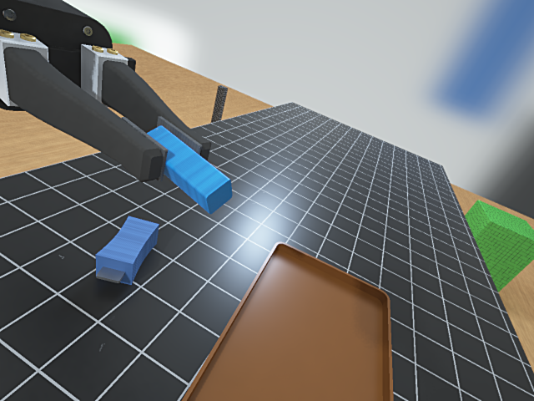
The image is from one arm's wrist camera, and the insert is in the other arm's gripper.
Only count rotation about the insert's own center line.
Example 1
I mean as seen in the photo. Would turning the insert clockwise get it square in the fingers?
Yes
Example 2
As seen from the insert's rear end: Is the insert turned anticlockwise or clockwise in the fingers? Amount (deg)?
28° clockwise
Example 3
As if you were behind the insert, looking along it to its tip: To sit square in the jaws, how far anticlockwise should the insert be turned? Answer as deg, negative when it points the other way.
28
